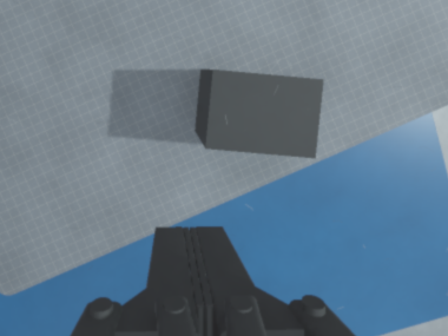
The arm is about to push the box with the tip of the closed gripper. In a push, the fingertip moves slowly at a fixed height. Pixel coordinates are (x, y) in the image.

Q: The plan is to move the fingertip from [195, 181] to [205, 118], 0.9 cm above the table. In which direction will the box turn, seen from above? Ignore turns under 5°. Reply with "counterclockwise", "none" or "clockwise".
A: clockwise
